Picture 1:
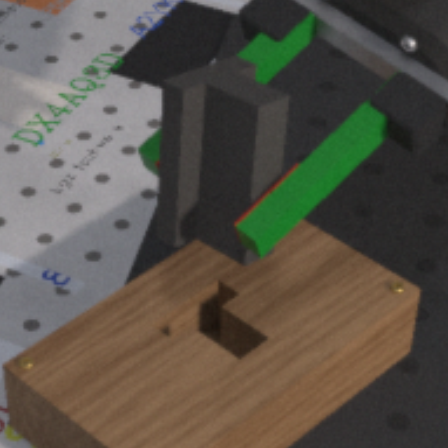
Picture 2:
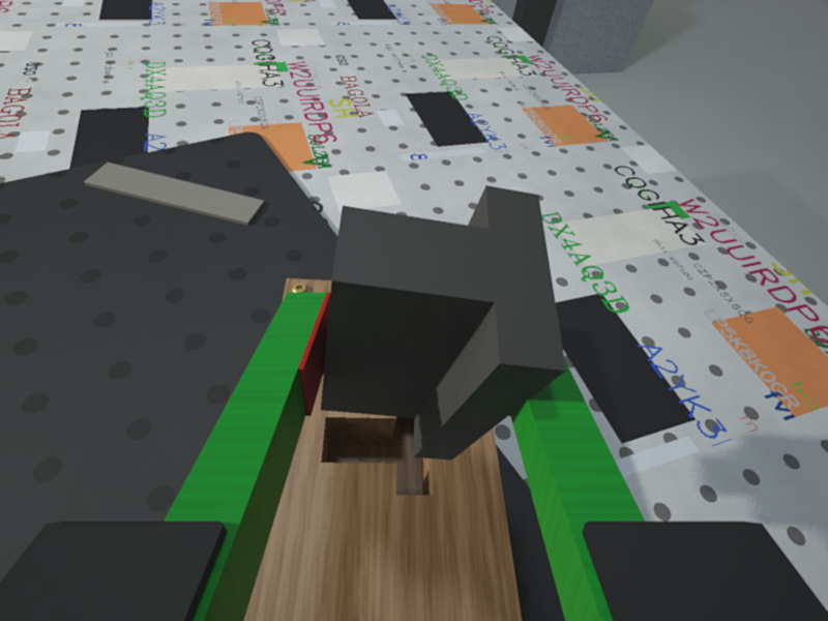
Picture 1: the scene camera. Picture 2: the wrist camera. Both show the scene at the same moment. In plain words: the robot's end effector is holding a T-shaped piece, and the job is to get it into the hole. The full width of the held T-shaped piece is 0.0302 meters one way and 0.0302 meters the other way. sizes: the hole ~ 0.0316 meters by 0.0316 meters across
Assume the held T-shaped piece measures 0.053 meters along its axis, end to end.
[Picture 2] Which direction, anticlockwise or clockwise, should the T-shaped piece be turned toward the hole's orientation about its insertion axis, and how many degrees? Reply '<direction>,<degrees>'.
anticlockwise,2

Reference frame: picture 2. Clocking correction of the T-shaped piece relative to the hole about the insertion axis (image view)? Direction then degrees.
CCW 2 deg

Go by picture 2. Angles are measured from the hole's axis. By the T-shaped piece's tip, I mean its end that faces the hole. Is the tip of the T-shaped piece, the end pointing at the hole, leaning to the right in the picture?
No

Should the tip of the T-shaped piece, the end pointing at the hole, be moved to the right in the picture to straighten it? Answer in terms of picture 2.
Yes

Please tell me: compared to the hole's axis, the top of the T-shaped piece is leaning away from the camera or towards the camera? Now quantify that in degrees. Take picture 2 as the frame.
Towards, 8°

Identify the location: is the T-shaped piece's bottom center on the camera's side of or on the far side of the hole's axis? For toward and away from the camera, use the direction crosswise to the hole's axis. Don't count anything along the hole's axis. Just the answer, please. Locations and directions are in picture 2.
Camera's side

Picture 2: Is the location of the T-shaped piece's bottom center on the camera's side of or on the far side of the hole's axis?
Camera's side
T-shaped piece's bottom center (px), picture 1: x=224, y=240
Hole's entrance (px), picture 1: x=219, y=325
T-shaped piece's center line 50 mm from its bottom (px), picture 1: x=235, y=92
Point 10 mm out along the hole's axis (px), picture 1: x=220, y=302
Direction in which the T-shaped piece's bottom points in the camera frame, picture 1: [-0.03, 0.83, 0.56]
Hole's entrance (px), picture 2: x=377, y=439
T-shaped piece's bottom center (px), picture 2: x=388, y=389
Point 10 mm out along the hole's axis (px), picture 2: x=378, y=425
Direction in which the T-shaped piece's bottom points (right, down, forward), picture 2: [-0.20, 0.49, 0.85]
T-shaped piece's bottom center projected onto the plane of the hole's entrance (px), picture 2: x=380, y=446
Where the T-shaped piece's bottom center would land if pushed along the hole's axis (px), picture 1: x=221, y=320
